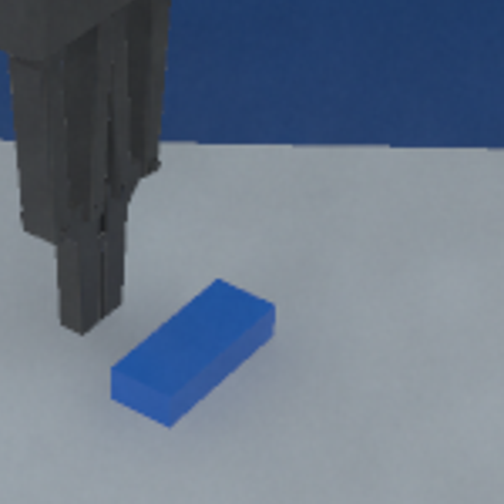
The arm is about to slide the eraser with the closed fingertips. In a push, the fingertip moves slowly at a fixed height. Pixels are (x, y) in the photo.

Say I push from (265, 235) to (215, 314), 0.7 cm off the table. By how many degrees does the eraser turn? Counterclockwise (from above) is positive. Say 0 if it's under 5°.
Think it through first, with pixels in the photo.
In the photo, it goes mostly down.
The center of mass is at (194, 351).
The push's line passes through the center of mass.
Pushing down, through the center of mass, slides it with almost no turn.
Answer: 0
